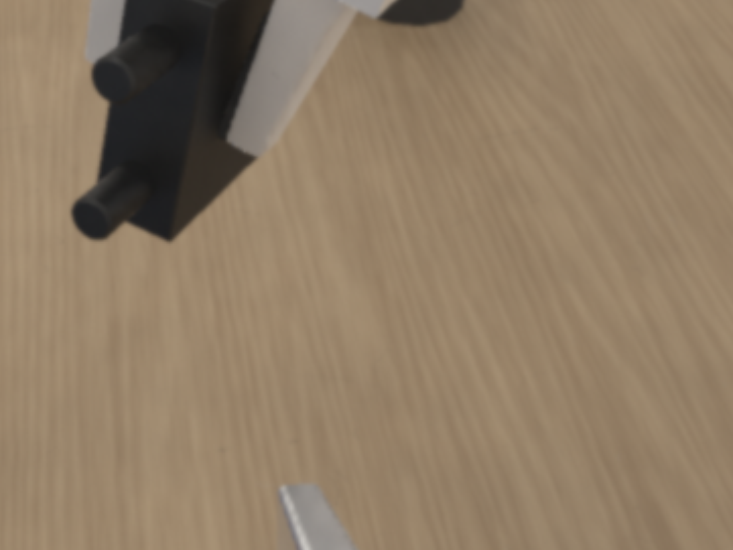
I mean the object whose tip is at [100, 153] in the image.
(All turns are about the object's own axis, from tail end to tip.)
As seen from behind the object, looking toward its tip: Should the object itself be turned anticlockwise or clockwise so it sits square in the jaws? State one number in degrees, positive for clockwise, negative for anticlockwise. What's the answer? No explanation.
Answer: -9

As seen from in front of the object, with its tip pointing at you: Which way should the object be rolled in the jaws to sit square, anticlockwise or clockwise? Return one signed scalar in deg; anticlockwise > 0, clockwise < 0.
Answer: -9
